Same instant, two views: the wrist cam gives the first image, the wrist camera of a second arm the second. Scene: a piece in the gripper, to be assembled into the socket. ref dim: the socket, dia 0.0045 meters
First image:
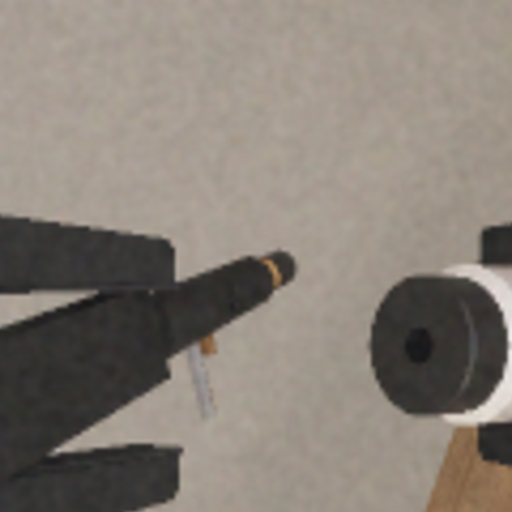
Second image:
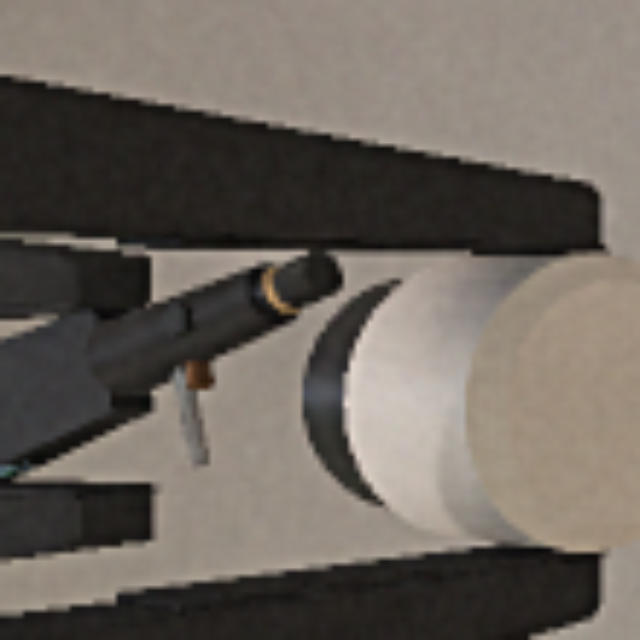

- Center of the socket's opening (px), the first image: (419, 345)
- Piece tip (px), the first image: (282, 266)
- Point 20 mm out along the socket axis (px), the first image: (294, 348)
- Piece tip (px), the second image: (324, 272)
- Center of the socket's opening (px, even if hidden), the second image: (412, 393)
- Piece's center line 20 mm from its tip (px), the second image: (155, 345)
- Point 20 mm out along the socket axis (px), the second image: (269, 385)
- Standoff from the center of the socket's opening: 18 mm
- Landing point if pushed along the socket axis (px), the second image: (457, 271)
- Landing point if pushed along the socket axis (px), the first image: (397, 271)

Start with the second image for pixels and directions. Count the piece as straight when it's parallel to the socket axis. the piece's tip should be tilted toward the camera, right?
yes

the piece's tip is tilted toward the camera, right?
no

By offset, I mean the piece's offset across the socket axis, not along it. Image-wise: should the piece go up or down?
Down

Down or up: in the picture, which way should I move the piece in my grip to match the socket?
down

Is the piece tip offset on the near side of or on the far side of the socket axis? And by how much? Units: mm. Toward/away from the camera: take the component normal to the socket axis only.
3 mm to the far side

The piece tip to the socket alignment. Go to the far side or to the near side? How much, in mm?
3 mm to the near side

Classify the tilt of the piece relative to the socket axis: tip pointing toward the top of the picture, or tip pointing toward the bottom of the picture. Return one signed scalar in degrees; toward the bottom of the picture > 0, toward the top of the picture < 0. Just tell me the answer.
-18

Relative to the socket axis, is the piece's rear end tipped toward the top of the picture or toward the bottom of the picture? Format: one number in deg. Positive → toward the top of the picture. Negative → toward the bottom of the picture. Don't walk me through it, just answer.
-18
